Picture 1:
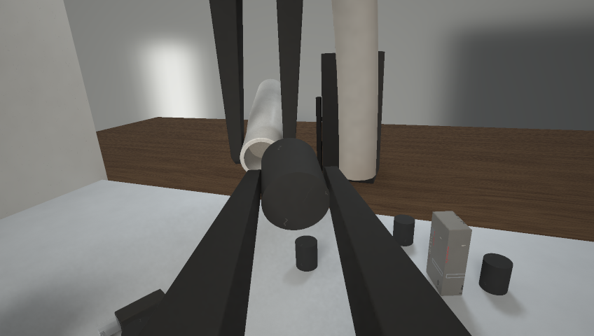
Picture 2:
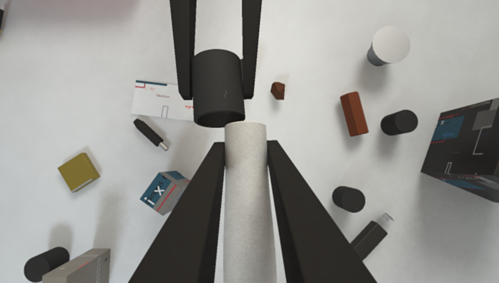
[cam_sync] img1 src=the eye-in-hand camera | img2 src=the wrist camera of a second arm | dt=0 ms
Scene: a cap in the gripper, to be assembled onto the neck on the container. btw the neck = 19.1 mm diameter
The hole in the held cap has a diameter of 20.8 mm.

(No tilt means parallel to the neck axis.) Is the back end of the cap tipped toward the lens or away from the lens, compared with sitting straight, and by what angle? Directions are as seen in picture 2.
Away from the lens, 3°

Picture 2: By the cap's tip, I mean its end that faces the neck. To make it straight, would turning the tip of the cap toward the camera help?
No

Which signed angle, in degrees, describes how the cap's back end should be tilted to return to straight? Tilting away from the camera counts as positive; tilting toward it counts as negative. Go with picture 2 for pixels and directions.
-3°

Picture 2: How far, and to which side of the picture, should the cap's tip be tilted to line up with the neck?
3° to the left

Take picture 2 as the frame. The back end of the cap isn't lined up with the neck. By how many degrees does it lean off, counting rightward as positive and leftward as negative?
-3°

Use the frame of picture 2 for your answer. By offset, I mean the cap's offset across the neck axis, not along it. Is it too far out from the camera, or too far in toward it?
Too far out from the camera, 1.8 mm.

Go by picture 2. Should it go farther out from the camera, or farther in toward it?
Farther in toward the camera, 1.8 mm.

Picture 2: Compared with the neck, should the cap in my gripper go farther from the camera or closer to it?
It should go closer to the camera.

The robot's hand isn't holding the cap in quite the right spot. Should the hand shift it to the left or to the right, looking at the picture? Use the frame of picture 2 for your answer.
It should shift it to the right.
